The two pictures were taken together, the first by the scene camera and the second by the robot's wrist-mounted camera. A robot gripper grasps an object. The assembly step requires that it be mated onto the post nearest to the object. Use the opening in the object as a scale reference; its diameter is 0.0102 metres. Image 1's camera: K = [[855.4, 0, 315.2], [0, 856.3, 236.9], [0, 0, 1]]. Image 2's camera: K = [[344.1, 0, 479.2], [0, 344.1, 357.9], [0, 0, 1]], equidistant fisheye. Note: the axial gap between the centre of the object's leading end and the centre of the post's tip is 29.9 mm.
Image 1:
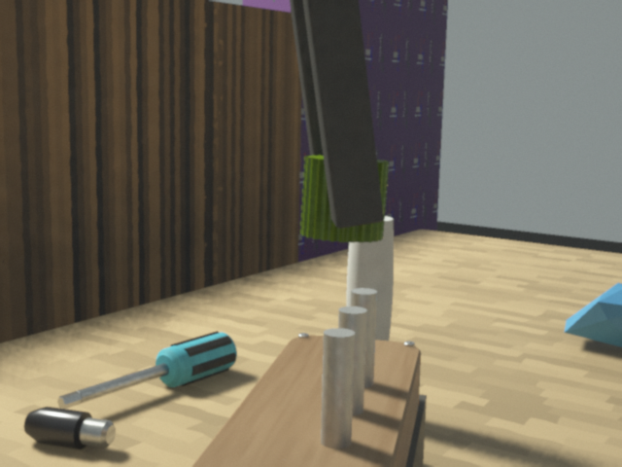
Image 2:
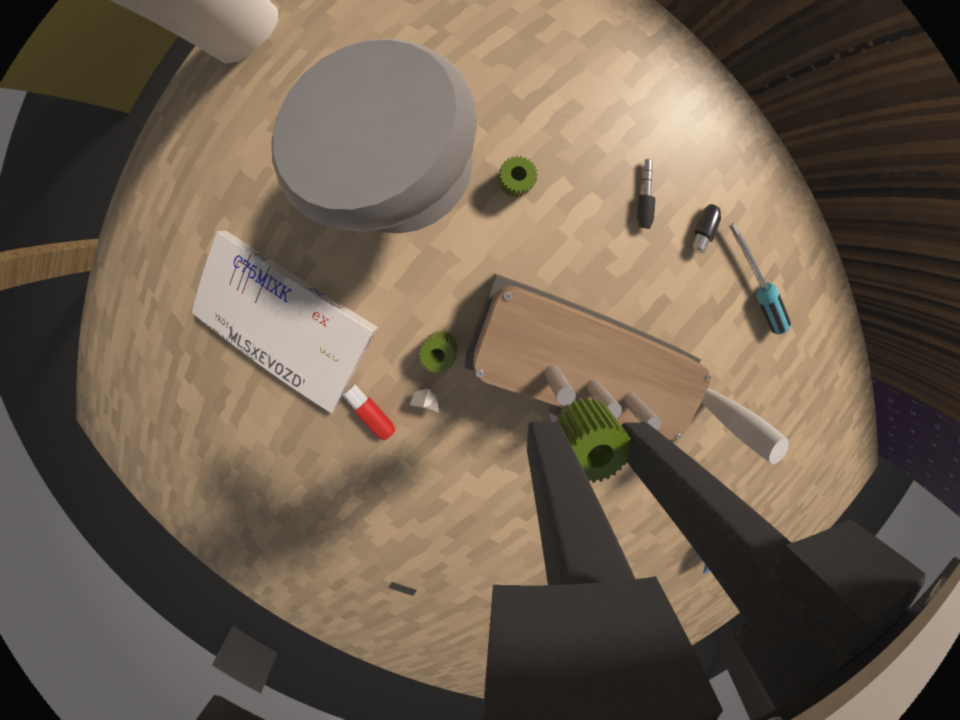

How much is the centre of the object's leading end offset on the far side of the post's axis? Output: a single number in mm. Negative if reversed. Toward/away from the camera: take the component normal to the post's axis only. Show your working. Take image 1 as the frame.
Image 1: leading end at (341, 236), post at (339, 332)
Image 2: leading end at (582, 424), post at (566, 396)
Let g be the gap along the axis, d the offset away from image 1's camera, and s the offset to the right in image 1
s ≈ -0.1 mm
In image 1 it looks 28.7 mm out along the axis: 0.96 g + 0.28 d = 28.7
In image 2 it looks 0.1 mm across the axis (right is positive): 0.73 d - 0.68 s = 0.1
Solving: g = 29.9 mm, d = 0.0 mm
Final answer: 0.0

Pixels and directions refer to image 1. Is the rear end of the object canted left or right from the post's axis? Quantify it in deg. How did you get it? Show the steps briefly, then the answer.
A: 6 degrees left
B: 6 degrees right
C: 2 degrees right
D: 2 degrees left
Leading end at (341, 236)
10 mm back along its center line: (343, 202)
If it were straight, that would be at (342, 202)
The difference has a component of 1.2 px right
At about 3.36 px/mm, that's 1.2 / 3.36 = 0.4 mm
Its rear end leans asin(0.4 / 10) = 2° that way, so its leading end points left
Final answer: C

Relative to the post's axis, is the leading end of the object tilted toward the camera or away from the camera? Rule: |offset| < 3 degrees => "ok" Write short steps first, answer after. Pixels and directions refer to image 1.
If it were straight, the object would be seen about 80° from end-on
It's seen about 82° from end-on
Its rear end leans 82 - 80 = 2° away from the camera, so its leading end points toward the camera
Final answer: ok

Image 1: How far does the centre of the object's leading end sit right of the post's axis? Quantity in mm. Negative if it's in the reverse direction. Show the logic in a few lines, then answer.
Leading end at (341, 236), post at (339, 332)
Gap along the axis ≈ 29.9 mm
Pushed straight on, it lands at (338, 332)
Its miss has a component of 0.5 px left
Scale that way ≈ 3.28 px/mm
Offset = 0.5 / 3.28 = 0.2 mm
Final answer: -0.2
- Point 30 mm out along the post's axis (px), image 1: (342, 235)
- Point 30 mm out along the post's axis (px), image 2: (582, 424)
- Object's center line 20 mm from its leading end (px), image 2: (597, 451)
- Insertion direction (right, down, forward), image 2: [0.00, -0.29, 0.96]
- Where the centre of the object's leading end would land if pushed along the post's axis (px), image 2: (566, 396)

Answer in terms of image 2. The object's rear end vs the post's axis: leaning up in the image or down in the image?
Down

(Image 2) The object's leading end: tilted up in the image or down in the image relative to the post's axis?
Up
